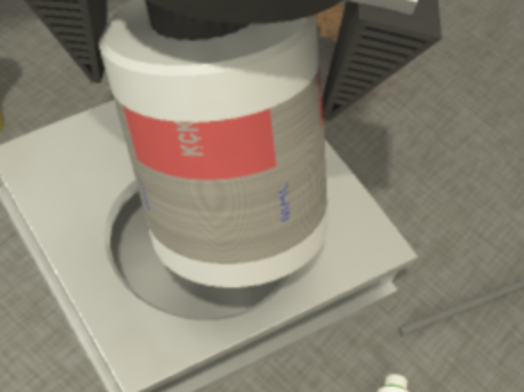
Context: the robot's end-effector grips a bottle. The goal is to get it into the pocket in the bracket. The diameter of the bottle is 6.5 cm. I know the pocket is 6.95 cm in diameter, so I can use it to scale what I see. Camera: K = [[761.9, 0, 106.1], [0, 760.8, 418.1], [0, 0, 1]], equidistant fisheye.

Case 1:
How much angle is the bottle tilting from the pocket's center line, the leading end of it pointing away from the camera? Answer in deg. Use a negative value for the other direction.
-12
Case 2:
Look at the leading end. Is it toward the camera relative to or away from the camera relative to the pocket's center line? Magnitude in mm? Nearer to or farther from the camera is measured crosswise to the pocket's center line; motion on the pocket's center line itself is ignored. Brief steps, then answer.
Leading end at [239, 227], pocket at [200, 235]
Gap along the axis ≈ 11.6 mm
Pushed straight in, it lands at [235, 244]
Its miss has a component of 2.3 px toward the camera
Scale that way ≈ 2.15 px/mm
Offset = 2.3 / 2.15 = 1.1 mm
Final answer: toward, 1.1 mm
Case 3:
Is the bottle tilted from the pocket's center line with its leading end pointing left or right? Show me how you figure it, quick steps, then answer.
Leading end at [239, 227]
50 mm back along its center line: [222, 114]
If it were straight, that would be at [258, 138]
The difference has a component of 40.1 px left
At about 3.16 px/mm, that's 40.1 / 3.16 = 12.7 mm
Its rear end leans asin(12.7 / 50) = 15° that way, so its leading end points right
Final answer: right
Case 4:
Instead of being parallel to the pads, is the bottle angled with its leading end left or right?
right
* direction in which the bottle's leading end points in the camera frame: [0.23, 0.56, 0.80]
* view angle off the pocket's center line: 34°
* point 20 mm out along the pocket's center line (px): [205, 204]
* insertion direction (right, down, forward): [0.03, 0.35, 0.94]
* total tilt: 19°
